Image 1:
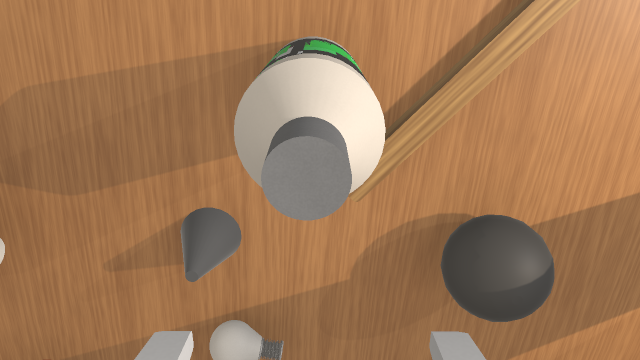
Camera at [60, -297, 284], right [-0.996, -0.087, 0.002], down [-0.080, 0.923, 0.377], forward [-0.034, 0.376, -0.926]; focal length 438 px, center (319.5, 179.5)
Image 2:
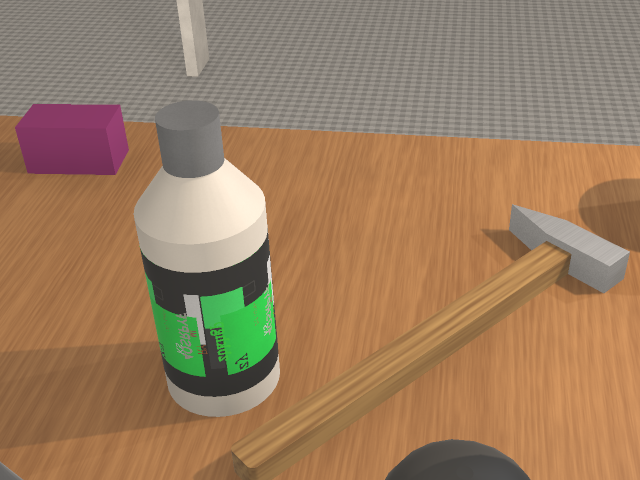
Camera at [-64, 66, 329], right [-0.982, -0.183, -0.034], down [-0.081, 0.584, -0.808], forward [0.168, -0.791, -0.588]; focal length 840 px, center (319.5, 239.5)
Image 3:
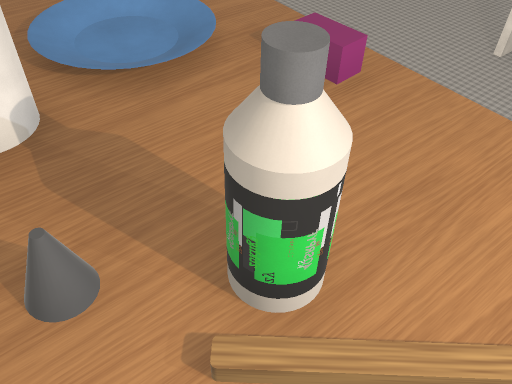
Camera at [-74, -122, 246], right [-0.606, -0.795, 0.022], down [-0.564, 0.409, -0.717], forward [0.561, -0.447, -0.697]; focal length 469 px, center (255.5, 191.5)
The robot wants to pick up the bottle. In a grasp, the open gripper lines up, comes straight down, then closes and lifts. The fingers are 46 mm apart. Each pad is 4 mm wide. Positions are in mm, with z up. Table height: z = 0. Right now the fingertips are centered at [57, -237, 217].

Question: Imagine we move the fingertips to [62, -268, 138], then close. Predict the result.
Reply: The fingers miss it, and close on air.

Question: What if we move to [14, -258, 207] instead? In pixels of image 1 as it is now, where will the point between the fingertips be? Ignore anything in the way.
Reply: [531, 236]

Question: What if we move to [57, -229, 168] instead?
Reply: [312, 245]

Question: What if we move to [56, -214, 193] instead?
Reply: [307, 340]

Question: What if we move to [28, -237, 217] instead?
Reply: [457, 348]

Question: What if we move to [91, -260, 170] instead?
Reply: [195, 140]

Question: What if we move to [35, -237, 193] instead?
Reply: [400, 276]
